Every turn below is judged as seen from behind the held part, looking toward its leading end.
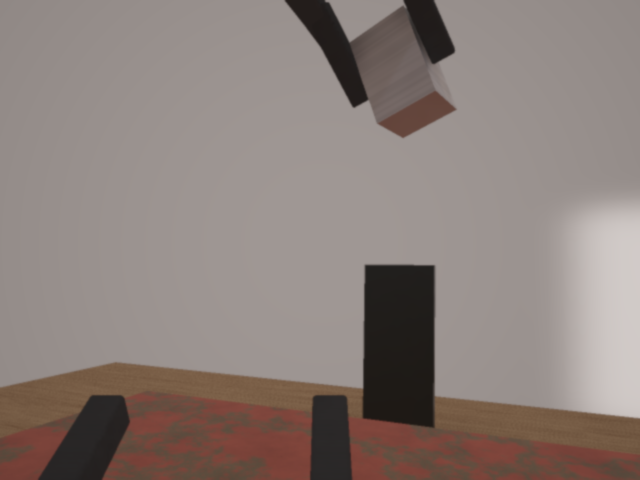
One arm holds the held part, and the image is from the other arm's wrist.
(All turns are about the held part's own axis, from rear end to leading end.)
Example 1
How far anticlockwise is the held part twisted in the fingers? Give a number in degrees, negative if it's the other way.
-5

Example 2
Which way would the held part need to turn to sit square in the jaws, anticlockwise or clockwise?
Anticlockwise
